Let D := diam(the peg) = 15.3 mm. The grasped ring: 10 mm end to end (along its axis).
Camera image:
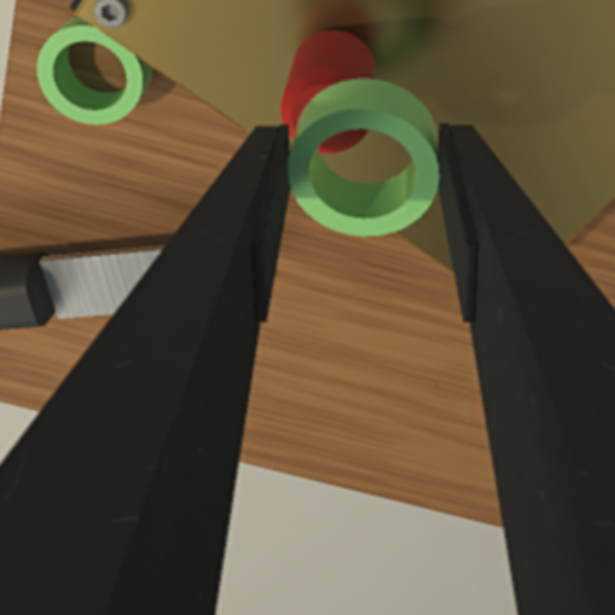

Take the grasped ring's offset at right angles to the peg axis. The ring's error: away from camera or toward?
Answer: Away from the camera.
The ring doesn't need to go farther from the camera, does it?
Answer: No, it doesn't.
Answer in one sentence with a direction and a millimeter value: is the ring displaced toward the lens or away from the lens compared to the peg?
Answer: It is displaced 1.4 mm away from the lens.
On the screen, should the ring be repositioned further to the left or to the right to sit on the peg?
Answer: It should be repositioned further to the left.
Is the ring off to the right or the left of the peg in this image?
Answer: The right
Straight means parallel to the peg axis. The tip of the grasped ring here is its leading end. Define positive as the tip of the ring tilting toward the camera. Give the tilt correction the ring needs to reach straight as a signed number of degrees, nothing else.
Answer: -5
